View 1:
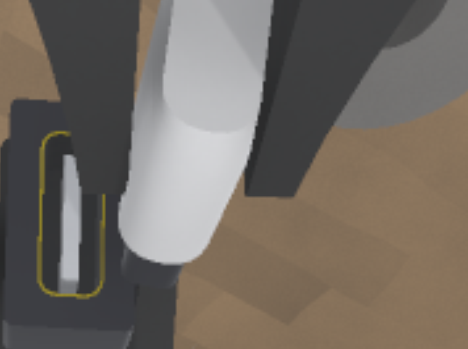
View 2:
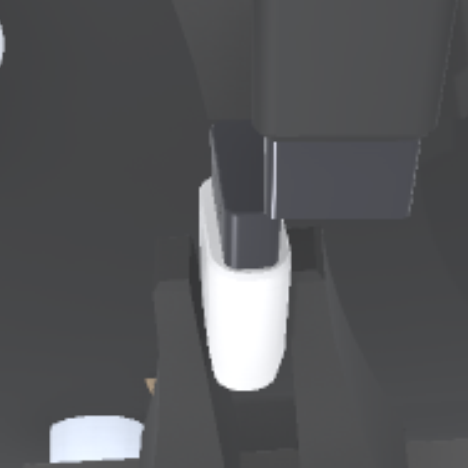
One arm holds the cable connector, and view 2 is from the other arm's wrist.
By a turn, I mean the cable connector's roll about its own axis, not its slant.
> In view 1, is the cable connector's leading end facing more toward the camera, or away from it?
Away
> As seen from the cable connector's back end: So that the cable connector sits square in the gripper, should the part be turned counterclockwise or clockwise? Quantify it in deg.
7 degrees counterclockwise
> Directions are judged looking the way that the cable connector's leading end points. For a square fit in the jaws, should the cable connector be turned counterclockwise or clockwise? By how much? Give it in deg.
7 degrees counterclockwise
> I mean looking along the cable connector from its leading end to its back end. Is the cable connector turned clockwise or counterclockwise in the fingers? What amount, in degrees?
7 degrees counterclockwise
